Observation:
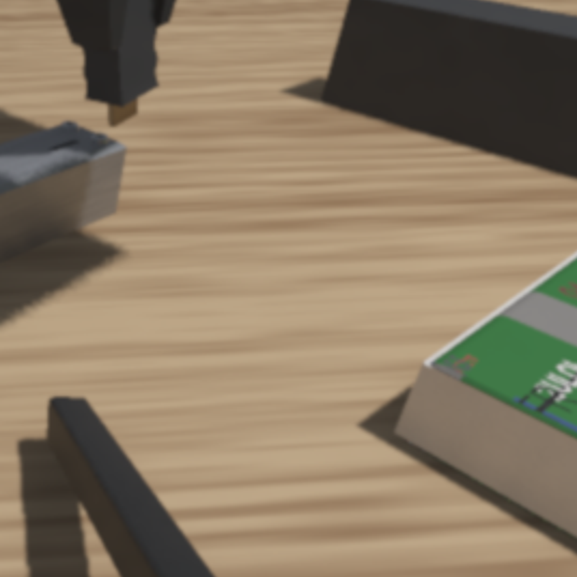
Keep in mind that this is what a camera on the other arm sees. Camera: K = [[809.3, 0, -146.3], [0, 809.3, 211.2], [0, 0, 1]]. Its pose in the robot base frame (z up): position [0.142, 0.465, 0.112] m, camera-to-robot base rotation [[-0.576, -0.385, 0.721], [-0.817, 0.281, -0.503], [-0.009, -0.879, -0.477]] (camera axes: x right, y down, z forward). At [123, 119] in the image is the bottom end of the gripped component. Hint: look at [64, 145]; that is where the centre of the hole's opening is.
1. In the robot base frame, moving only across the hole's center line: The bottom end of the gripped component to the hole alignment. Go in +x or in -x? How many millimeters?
+x, 8.9 mm
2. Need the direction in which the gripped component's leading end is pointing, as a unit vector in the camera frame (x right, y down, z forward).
[0.21, 0.86, 0.46]
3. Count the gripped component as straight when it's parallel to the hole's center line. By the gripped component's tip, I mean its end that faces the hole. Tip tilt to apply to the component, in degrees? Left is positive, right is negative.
+11°
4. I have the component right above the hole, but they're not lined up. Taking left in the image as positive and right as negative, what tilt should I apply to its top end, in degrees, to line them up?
-11°
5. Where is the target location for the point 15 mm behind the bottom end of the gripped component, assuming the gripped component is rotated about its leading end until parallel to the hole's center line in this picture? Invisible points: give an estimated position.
[131, 66]
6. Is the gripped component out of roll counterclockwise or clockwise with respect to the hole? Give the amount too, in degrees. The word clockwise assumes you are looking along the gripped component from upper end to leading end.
Counterclockwise, 1°
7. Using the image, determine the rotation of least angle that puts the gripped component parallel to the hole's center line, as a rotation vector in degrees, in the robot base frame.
[9, -7, 0]
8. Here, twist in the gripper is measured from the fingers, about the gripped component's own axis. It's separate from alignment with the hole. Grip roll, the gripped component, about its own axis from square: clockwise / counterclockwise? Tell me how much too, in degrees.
0°
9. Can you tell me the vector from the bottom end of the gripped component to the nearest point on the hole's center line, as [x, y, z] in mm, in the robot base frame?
[8.9, 11.9, 0.0]
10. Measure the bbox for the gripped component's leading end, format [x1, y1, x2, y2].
[108, 112, 137, 127]
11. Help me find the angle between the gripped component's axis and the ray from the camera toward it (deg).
66°
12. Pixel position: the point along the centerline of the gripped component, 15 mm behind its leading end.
[120, 67]
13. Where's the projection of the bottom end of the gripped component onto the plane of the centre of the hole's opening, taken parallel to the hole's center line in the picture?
[119, 145]
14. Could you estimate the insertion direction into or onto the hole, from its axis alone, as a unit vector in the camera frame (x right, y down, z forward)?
[0.01, 0.88, 0.48]
